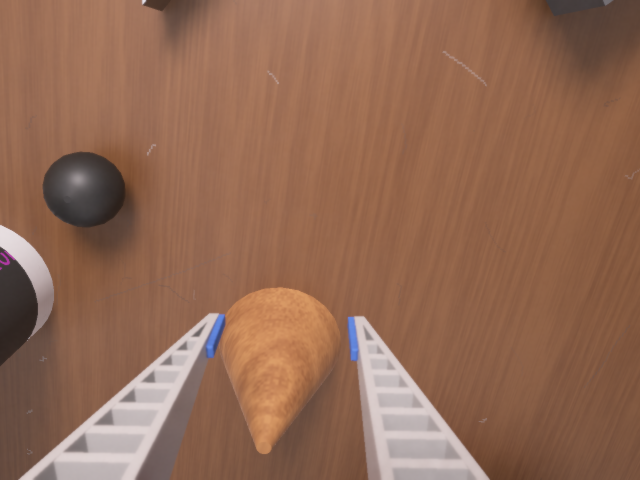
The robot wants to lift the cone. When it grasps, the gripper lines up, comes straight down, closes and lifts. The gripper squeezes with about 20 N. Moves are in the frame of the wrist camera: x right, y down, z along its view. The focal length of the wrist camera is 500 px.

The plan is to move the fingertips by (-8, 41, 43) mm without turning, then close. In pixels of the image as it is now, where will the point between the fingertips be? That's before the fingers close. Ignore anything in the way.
(274, 401)

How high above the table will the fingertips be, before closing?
48 mm

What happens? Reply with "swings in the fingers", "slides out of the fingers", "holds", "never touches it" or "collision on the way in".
holds
